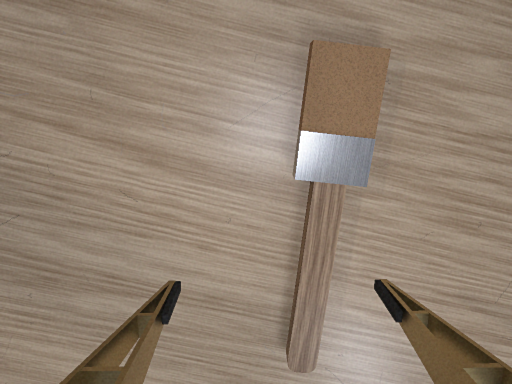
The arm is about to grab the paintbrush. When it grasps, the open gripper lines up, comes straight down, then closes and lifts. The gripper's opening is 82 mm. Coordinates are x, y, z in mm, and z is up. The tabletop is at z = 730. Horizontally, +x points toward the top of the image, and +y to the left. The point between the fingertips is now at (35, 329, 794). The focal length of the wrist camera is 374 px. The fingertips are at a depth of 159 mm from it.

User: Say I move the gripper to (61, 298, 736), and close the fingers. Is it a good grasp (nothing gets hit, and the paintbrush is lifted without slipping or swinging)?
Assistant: Yes.

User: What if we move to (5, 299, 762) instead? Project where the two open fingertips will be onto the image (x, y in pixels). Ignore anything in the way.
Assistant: (250, 308) and (405, 306)

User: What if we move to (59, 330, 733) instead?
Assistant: (196, 195) and (340, 194)

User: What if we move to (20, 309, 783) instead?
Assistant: (229, 303) and (405, 301)

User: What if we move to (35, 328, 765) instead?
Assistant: (193, 257) and (357, 256)
